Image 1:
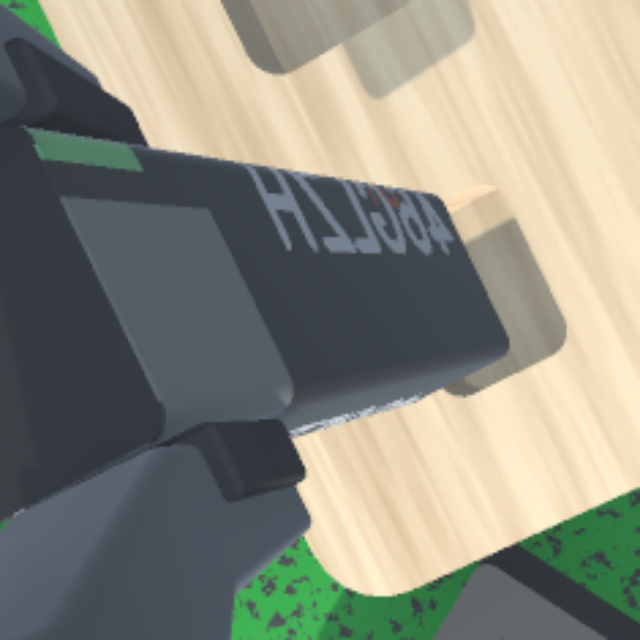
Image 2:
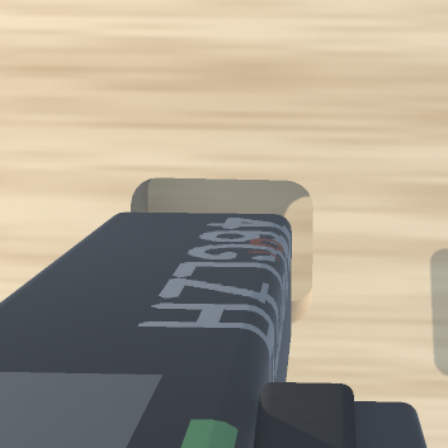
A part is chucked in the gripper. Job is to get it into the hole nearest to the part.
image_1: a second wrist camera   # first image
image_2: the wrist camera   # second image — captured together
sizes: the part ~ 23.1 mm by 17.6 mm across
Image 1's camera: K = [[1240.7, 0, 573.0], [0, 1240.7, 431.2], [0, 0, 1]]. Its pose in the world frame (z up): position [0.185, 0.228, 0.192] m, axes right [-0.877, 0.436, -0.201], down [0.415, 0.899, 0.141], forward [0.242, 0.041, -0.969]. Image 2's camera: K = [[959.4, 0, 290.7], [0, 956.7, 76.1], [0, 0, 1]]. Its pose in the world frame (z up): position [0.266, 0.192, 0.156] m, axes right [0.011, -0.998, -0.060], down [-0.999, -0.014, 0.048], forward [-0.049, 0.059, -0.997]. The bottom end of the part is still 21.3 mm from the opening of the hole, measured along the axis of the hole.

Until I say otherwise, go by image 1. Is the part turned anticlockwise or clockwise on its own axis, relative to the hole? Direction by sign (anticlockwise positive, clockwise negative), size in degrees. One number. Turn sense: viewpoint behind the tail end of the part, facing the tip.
0
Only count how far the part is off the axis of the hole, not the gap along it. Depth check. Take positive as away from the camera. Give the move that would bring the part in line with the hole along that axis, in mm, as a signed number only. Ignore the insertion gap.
-1
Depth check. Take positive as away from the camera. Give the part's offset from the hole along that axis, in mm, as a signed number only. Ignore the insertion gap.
+1
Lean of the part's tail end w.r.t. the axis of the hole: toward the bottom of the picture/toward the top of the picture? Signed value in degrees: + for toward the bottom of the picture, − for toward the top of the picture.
-1
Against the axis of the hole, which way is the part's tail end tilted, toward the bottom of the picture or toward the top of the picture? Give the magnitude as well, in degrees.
up, 1 deg
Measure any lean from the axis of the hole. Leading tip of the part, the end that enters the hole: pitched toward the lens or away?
Toward the lens
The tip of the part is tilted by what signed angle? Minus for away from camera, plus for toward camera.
+2°
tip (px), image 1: [418, 300]
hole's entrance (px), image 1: [471, 291]
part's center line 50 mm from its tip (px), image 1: [221, 314]
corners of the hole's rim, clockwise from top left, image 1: [369, 241], [494, 173], [576, 343], [449, 406]
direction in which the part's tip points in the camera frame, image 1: [0.24, -0.13, 0.96]
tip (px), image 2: [199, 282]
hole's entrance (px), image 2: [221, 250]
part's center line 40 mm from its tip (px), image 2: [138, 394]
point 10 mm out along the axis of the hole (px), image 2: [211, 267]
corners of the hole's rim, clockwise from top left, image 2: [131, 177], [313, 180], [311, 324], [130, 319]
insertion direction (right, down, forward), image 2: [0.06, -0.05, 1.00]
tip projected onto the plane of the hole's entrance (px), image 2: [221, 244]
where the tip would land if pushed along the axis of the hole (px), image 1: [465, 294]
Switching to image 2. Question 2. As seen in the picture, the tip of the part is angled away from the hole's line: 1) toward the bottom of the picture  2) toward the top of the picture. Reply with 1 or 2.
1
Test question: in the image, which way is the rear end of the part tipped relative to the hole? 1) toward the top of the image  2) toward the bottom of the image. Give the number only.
1
